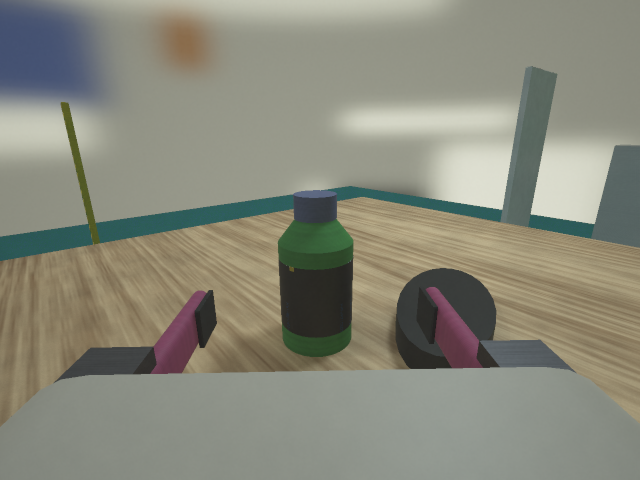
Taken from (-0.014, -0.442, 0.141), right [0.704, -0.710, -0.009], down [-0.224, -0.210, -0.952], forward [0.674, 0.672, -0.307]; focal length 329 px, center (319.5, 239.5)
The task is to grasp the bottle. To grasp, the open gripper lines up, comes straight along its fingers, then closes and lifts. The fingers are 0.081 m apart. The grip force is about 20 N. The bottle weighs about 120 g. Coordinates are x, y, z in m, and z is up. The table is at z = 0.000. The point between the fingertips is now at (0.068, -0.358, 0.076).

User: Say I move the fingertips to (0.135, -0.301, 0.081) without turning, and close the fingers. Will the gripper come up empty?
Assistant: No

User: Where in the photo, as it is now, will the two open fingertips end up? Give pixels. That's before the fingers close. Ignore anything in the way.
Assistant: (265, 231) and (390, 229)

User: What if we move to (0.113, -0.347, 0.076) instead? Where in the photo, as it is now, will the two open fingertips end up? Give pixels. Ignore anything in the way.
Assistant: (285, 267) and (442, 265)

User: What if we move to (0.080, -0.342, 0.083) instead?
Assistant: (219, 268) and (399, 266)

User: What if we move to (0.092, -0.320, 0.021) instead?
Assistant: (230, 353) and (370, 350)

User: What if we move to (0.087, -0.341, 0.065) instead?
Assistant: (235, 300) and (402, 297)

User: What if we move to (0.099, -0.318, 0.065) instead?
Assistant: (232, 278) and (378, 276)

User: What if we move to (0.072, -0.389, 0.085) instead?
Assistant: (269, 308) and (509, 304)

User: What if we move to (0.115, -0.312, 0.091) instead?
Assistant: (248, 225) and (388, 223)

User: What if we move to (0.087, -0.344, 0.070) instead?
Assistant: (238, 292) and (409, 289)
